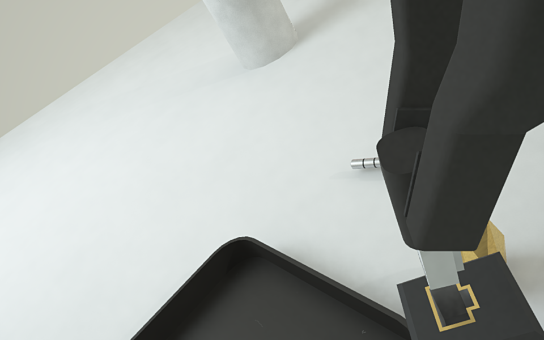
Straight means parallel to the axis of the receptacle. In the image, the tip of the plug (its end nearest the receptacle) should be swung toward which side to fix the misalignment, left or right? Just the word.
right

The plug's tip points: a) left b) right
a

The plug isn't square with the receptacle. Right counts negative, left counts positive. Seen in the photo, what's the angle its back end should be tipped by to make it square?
6.6°

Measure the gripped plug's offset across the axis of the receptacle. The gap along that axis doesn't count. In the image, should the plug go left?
Yes

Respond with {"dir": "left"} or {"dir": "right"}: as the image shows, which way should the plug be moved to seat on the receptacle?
{"dir": "left"}

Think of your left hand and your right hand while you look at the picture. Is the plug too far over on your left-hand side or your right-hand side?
It's too far over on the right-hand side.
